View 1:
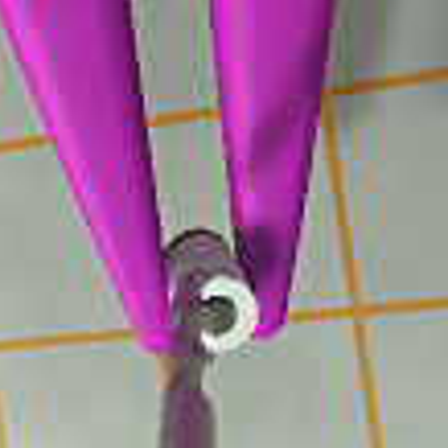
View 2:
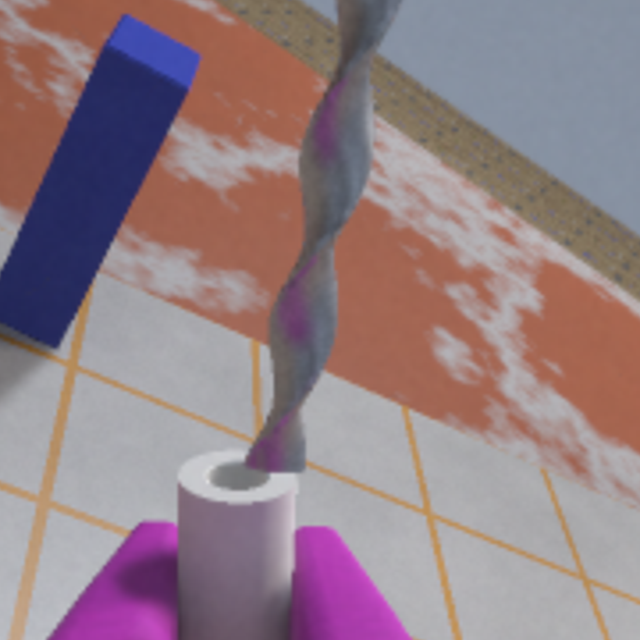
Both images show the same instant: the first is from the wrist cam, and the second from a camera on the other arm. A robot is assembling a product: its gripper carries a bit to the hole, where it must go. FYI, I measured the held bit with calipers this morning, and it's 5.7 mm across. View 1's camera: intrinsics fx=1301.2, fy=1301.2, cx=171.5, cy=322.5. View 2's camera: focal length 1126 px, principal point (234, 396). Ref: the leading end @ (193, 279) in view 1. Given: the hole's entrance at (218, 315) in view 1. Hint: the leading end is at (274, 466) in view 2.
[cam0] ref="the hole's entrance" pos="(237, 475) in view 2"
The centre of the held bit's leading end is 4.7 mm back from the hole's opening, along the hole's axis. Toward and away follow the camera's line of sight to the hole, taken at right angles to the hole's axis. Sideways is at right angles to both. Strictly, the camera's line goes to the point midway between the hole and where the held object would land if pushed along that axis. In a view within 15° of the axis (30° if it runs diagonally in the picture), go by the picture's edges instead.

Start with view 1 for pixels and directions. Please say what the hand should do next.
Swing the bit's tail end 8° to the right and 3° away from the viewer, pivoting on its leading end. Shift the bit 1.4 mm to the right and 8.1 mm away from the viewer. Then slide it straight in.
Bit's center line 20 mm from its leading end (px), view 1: (191, 334)
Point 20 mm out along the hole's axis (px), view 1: (241, 372)
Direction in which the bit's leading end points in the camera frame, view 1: [0.03, -0.36, 0.93]
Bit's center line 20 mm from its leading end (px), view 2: (318, 245)
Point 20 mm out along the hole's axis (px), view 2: (242, 270)
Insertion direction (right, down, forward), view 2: [-0.02, 0.93, 0.38]
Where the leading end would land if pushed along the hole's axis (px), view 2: (272, 514)
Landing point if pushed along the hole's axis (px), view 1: (189, 268)
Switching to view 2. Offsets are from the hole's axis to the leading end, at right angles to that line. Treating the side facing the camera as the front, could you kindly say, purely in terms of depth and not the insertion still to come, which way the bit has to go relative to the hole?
Toward the back
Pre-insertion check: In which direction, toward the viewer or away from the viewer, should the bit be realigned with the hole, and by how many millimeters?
Away from the viewer, 7.5 mm
